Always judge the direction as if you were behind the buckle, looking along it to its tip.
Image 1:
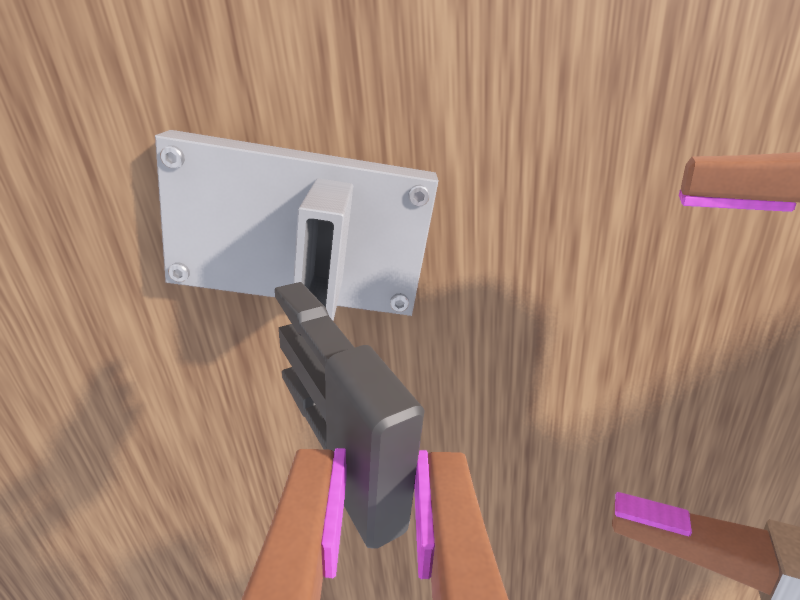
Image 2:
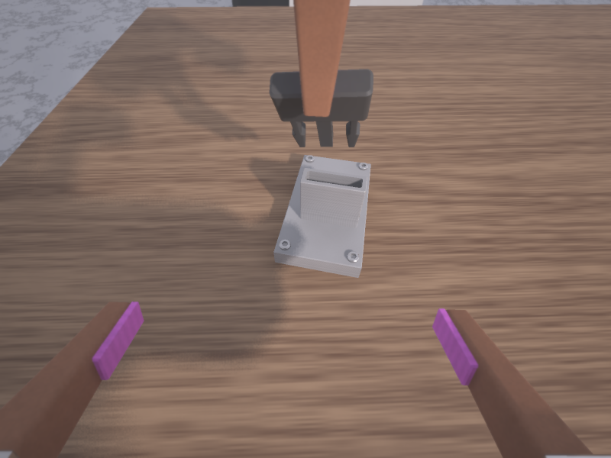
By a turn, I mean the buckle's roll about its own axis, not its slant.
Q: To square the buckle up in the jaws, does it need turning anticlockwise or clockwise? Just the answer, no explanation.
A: anticlockwise

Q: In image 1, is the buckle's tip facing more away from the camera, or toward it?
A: away
